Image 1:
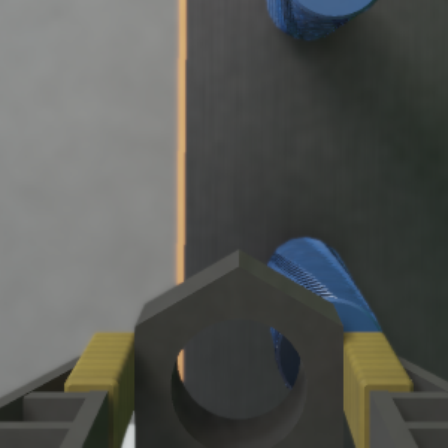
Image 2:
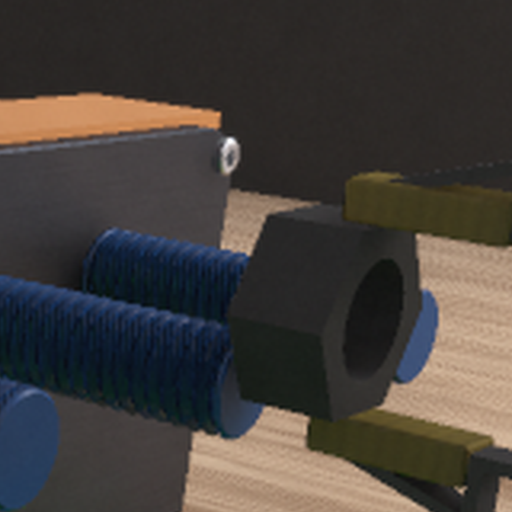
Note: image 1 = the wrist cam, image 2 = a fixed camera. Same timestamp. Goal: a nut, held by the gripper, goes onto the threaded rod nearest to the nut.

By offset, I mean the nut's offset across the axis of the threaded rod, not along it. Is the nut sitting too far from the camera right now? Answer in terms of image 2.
No
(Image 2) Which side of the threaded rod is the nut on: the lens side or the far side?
the lens side
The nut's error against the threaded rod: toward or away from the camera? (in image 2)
Toward
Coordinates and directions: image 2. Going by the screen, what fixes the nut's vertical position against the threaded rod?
Bring it lower
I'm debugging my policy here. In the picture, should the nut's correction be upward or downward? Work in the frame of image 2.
Downward
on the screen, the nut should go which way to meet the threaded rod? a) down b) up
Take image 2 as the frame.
a
